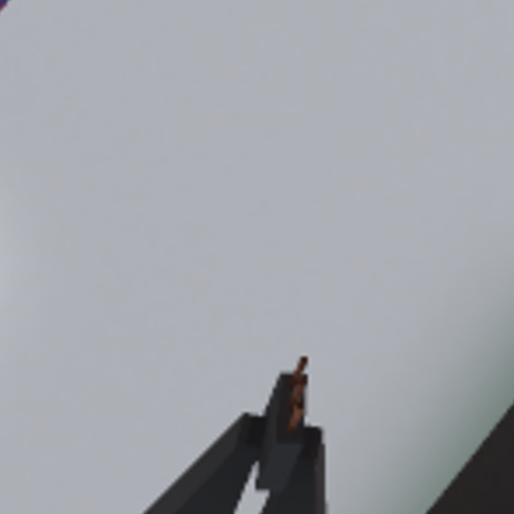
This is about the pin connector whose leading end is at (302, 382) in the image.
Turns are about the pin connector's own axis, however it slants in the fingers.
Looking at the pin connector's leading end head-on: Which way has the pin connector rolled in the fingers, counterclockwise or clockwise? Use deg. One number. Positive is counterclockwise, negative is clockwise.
9
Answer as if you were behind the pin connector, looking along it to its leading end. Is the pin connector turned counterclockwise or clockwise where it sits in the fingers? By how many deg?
9° clockwise
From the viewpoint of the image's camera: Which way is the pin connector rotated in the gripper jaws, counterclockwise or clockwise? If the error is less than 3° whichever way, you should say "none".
Counterclockwise
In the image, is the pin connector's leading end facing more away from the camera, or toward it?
Toward
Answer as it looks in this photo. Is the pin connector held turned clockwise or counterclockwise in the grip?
Counterclockwise
